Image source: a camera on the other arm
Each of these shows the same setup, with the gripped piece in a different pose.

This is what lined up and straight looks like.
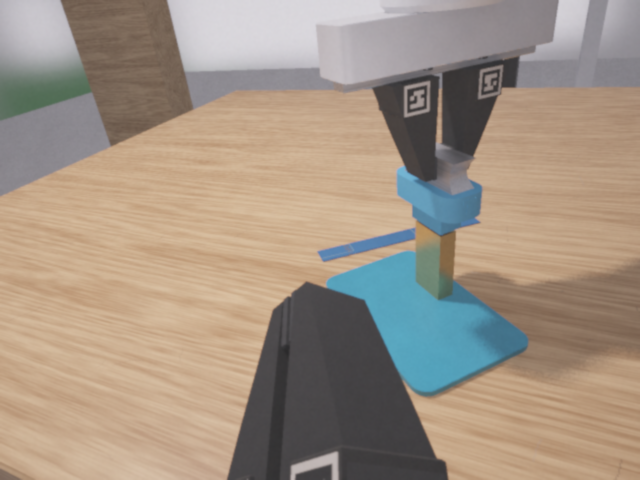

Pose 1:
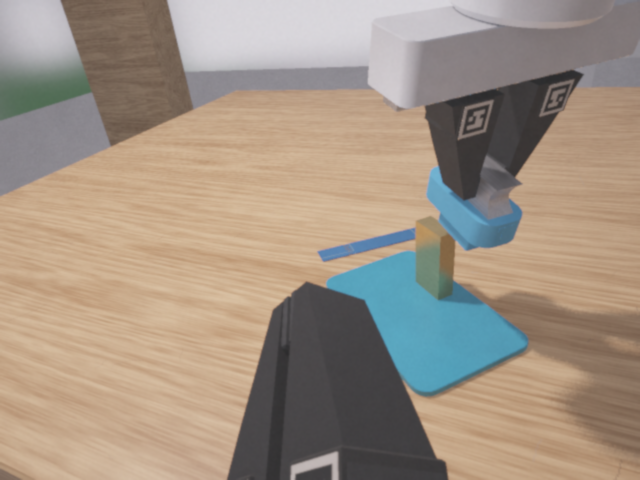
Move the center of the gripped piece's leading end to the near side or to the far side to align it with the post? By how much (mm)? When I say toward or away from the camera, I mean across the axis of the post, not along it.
15.9 mm to the far side
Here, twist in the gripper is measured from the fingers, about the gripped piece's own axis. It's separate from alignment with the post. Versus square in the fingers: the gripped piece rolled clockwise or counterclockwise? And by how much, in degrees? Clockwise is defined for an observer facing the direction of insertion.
5° clockwise
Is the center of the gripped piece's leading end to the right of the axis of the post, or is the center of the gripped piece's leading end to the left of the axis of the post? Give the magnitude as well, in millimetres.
16.1 mm right
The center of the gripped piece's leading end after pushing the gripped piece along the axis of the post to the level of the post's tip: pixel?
(462, 240)

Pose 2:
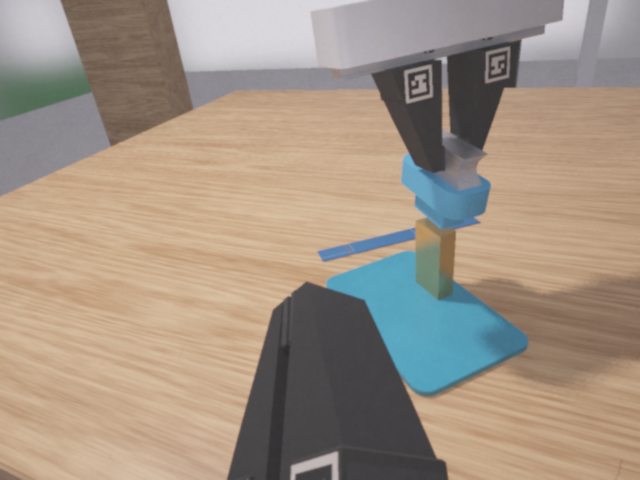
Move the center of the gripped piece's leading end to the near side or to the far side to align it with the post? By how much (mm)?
6.2 mm to the far side
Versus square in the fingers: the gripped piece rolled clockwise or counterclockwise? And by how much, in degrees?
1° clockwise
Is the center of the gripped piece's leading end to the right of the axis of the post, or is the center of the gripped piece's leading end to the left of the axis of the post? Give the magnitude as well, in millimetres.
1.3 mm right
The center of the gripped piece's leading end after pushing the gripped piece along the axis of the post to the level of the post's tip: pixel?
(437, 230)

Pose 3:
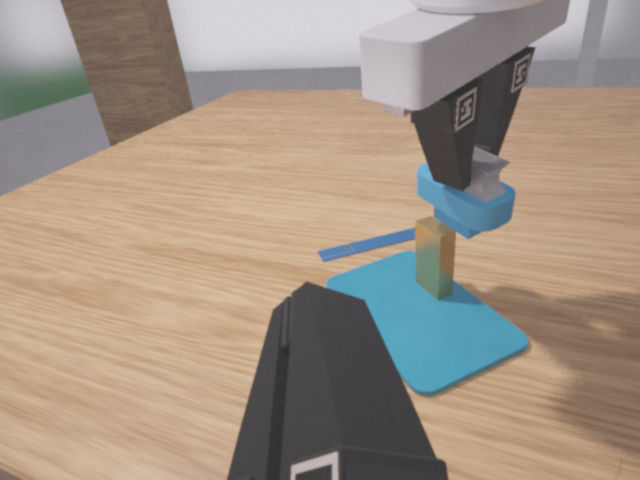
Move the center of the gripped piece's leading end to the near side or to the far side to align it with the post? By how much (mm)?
9.4 mm to the far side
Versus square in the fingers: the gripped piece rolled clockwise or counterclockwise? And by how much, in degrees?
14° clockwise
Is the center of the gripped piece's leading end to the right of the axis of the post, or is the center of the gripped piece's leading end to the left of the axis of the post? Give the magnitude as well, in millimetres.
14.3 mm right
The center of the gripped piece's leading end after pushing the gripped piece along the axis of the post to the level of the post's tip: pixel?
(459, 234)

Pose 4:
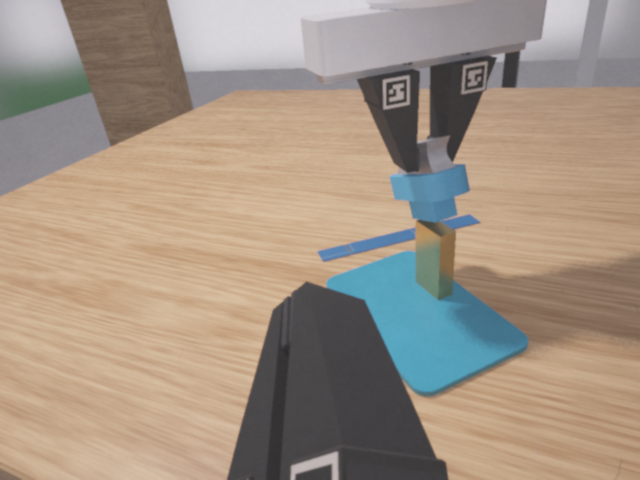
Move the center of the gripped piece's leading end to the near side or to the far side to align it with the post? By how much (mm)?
0.3 mm to the far side
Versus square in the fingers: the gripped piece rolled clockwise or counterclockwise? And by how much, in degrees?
1° counterclockwise
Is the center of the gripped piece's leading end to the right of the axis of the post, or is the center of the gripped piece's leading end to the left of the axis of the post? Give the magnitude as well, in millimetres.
0.9 mm left
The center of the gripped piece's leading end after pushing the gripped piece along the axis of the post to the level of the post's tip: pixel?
(433, 226)
